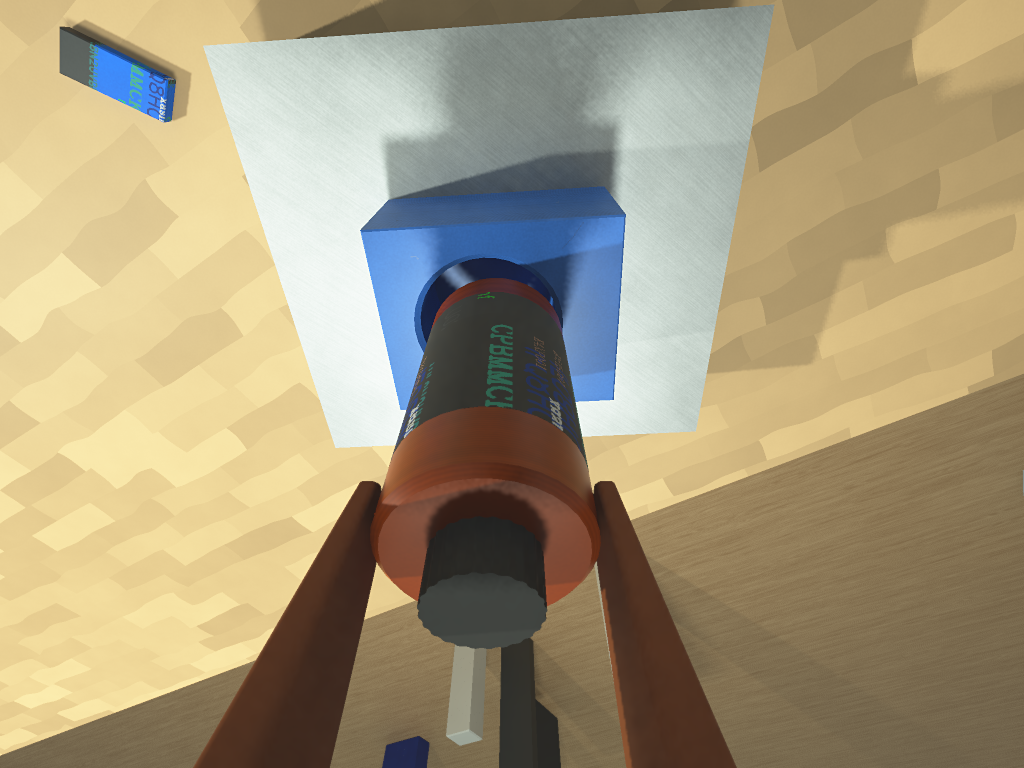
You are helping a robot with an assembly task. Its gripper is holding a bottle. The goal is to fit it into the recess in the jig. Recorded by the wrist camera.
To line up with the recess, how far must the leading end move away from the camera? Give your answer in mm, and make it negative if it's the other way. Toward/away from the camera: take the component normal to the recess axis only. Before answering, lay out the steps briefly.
Leading end at [497, 337], recess at [488, 326]
Gap along the axis ≈ 2.8 mm
Pushed straight in, it lands at [497, 333]
Its miss has a component of 6.4 px away from the camera
Scale that way ≈ 2.49 px/mm
Offset = 6.4 / 2.49 = 2.6 mm
Answer: -2.6
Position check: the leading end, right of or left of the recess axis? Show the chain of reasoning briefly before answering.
Leading end at [497, 337], recess at [488, 326]
Gap along the axis ≈ 2.8 mm
Pushed straight in, it lands at [497, 333]
Its miss has a component of 9.2 px right
Scale that way ≈ 2.78 px/mm
Offset = 9.2 / 2.78 = 3.3 mm
Answer: Right
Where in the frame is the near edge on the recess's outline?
[493, 259]
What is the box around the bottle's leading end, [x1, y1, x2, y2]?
[438, 281, 555, 386]
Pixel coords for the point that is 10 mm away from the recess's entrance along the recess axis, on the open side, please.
[487, 339]
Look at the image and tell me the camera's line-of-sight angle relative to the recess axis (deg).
26 deg
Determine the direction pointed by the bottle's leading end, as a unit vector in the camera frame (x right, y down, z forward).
[0.00, -0.54, 0.84]
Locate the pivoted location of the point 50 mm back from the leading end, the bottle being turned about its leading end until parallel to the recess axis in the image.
[492, 422]
